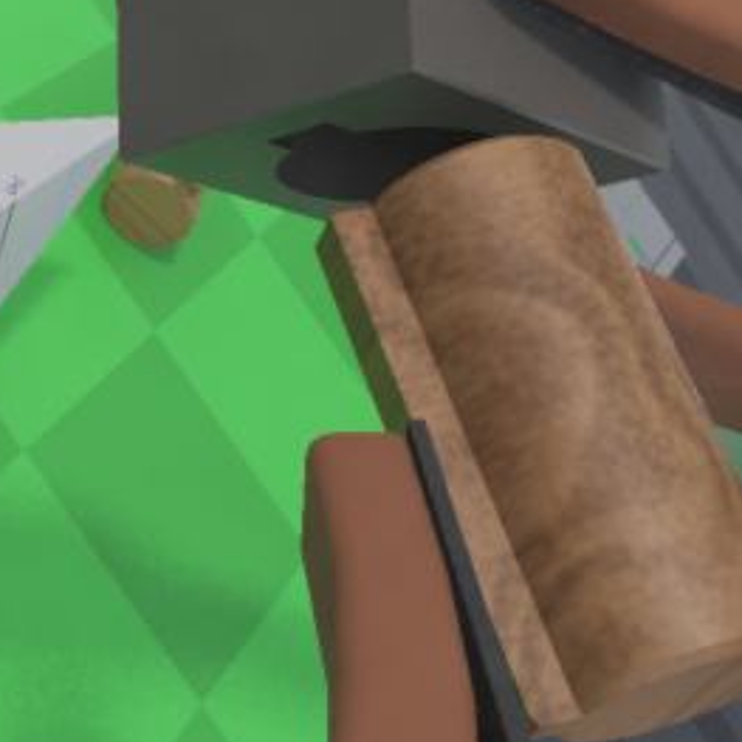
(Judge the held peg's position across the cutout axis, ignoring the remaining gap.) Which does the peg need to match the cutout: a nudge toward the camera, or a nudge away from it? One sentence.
It needs a nudge away from the camera.
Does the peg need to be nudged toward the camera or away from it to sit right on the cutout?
Away from it
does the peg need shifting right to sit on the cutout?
no
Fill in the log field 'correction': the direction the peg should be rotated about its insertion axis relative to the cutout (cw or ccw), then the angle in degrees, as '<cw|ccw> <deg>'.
cw 33.2
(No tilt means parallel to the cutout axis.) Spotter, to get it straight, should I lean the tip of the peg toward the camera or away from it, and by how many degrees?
Toward the camera, 10.3°
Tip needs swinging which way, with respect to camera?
Toward the camera.
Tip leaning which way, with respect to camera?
Away from the camera.
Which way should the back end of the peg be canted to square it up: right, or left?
It should be canted left.
